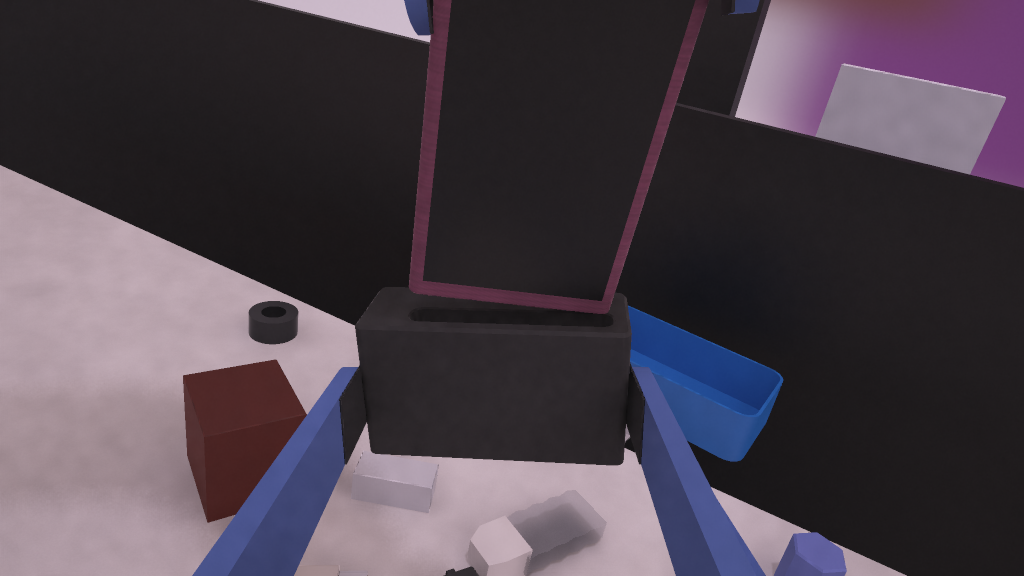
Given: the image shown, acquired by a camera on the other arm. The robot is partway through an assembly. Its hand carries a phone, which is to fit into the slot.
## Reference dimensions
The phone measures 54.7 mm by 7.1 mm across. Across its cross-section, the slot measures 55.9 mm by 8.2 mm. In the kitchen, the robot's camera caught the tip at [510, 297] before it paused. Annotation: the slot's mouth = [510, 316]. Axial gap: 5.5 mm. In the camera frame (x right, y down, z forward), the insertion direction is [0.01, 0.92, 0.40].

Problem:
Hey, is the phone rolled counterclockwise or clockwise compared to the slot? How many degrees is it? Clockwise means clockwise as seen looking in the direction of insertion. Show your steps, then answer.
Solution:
Across its tip, its midline runs from [411, 286] to [605, 308]
Matched to the slot, that would run from [414, 278] to [606, 317]
So it's rolled about 8° counterclockwise
Final answer: Counterclockwise, 8 deg

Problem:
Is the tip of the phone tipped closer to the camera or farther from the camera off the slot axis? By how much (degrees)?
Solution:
Farther, 13 deg

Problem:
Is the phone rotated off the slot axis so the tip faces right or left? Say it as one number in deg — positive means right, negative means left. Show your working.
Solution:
Tip at [510, 297]
50 mm back along its center line: [546, 124]
If it were straight, that would be at [506, 108]
The difference has a component of 37.7 px right
At about 4.28 px/mm, that's 37.7 / 4.28 = 8.8 mm
Its back end leans asin(8.8 / 50) = 10° that way, so its tip points left
Final answer: -10
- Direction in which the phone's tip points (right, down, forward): [-0.17, 0.80, 0.58]
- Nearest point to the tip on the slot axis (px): [510, 298]
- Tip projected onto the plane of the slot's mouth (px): [510, 315]
